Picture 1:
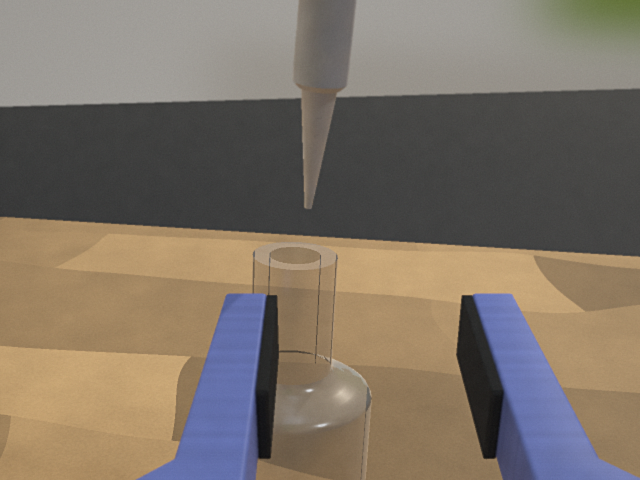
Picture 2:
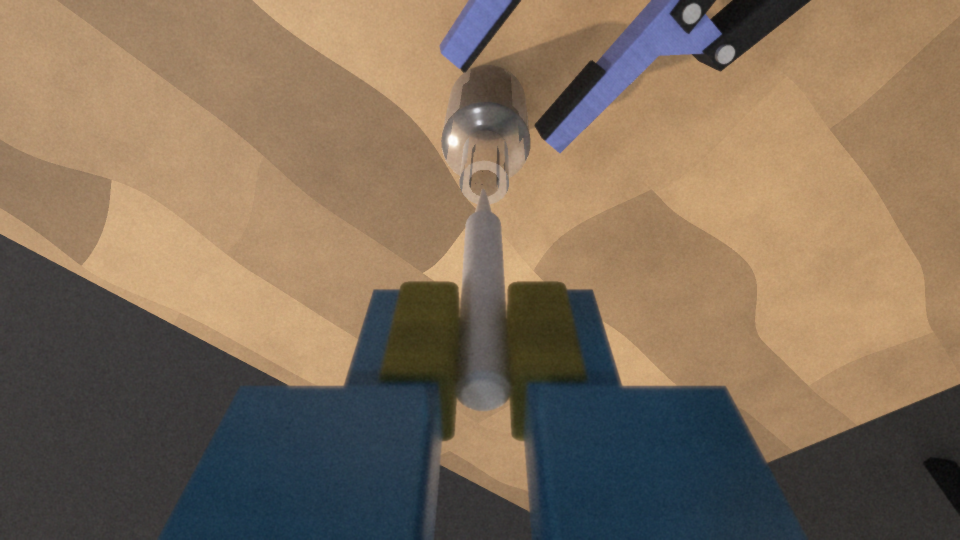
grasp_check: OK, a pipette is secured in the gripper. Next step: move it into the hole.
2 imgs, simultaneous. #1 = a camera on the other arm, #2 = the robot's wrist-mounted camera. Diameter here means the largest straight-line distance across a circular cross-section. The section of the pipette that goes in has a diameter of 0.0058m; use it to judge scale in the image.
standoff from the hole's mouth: 0.9 cm
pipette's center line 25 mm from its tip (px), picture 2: [483, 233]
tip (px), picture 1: [308, 207]
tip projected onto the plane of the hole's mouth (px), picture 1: [305, 259]
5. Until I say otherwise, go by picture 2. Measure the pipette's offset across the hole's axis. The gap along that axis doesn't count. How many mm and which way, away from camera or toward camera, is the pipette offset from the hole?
3 mm toward the camera.
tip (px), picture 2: [483, 190]
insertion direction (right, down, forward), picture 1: [-0.05, 0.95, 0.31]
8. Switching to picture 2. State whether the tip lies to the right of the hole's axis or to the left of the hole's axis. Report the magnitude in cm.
0.0 cm
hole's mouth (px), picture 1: [295, 255]
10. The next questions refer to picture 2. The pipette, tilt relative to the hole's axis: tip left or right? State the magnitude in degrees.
1 deg left
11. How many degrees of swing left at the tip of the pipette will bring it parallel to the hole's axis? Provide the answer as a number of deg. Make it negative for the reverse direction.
-1
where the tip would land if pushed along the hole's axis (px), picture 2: [484, 174]
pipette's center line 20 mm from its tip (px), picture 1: [319, 90]
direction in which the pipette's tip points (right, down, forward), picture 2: [0.00, -0.54, 0.84]
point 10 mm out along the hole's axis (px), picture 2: [483, 200]
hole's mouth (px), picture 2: [484, 183]
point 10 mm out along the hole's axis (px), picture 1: [297, 200]
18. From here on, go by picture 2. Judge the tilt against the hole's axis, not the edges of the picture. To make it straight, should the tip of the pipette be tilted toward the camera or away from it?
The tip should be tilted 6° toward the camera.
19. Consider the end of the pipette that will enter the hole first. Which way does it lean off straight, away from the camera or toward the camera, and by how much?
Away from the camera, 6°
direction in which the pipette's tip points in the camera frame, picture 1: [-0.09, 0.92, 0.39]
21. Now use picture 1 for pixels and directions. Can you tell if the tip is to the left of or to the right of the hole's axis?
right
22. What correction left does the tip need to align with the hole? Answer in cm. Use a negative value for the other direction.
0.2
